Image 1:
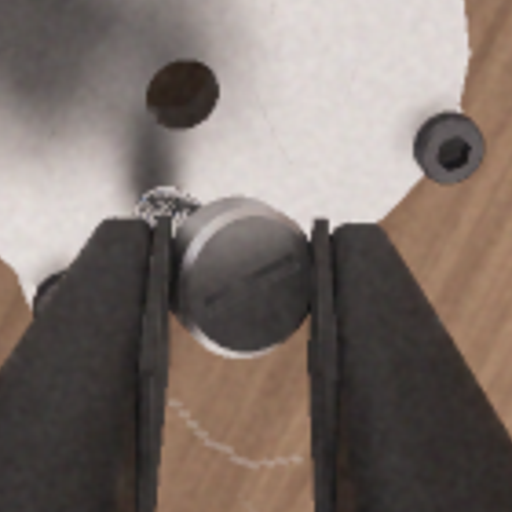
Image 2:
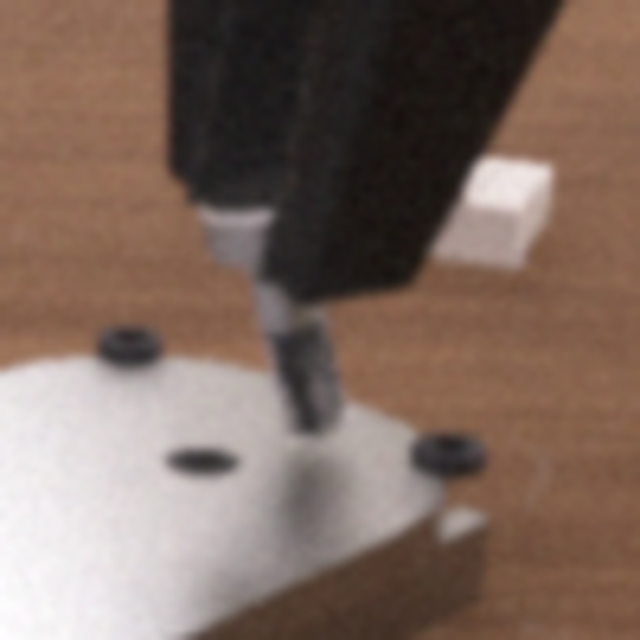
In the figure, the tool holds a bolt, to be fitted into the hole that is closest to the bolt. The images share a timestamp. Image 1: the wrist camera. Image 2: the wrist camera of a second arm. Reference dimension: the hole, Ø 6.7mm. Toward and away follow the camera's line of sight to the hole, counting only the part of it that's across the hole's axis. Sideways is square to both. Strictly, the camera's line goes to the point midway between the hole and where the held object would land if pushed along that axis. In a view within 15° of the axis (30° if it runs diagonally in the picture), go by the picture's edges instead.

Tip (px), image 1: [164, 218]
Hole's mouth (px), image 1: [182, 95]
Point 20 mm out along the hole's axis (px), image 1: [239, 199]
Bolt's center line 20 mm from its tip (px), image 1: [241, 276]
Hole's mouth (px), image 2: [201, 461]
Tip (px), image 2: [317, 425]
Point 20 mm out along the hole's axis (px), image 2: [209, 241]
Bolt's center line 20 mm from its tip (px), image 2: [268, 215]
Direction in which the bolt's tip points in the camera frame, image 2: [0.23, 0.86, 0.45]
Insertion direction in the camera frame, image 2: [-0.03, 0.91, 0.42]
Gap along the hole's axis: 2 mm
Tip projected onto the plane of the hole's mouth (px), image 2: [315, 448]
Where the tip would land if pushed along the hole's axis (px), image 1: [159, 207]

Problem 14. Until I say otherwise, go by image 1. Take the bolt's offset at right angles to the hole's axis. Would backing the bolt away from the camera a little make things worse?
Yes

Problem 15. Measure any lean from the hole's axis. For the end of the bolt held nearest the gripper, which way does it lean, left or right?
right

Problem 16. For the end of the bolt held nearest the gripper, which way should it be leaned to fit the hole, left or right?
left

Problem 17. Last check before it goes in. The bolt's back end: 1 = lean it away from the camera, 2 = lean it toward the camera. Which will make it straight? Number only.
1

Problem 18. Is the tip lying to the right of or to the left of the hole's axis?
Left

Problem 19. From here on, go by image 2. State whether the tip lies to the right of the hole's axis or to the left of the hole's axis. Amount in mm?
Right, 10 mm
